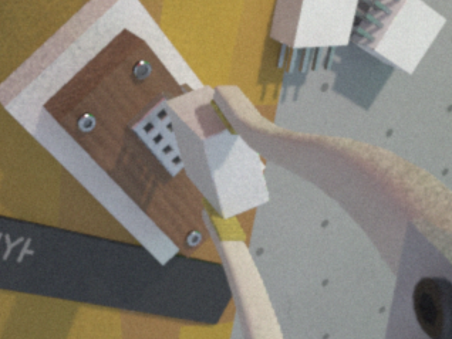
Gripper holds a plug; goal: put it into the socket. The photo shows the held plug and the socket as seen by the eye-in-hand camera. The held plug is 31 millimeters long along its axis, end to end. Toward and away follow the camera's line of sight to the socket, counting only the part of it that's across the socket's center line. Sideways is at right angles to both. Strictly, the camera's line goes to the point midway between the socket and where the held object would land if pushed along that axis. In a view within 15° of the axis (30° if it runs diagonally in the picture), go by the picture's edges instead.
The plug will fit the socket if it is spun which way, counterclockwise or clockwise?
counterclockwise
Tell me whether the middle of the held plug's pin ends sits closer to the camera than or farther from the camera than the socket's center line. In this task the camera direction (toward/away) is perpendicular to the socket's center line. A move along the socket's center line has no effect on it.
Closer
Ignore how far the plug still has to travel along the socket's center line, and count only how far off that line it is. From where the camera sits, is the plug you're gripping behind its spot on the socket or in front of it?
In front
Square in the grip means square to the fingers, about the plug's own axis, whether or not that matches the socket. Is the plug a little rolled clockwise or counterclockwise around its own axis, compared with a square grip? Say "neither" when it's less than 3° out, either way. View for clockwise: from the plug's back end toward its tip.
Counterclockwise
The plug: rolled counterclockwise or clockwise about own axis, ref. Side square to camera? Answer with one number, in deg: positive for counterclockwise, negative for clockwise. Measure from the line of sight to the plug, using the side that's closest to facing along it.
-24.8
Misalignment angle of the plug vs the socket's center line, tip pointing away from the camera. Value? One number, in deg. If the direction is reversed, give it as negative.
8.4
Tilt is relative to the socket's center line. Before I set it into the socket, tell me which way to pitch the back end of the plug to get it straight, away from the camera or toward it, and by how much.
Away from the camera by 8.4°
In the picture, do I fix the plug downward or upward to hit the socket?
Fix it downward in the picture.
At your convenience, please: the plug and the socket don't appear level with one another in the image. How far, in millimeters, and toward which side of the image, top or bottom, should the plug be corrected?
Toward the bottom, 6.7 mm
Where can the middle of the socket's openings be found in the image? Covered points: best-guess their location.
(170, 138)
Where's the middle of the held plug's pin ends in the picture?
(181, 115)
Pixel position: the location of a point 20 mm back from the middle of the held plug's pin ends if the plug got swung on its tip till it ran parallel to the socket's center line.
(228, 150)
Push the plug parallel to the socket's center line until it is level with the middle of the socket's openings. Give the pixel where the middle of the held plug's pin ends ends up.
(167, 104)
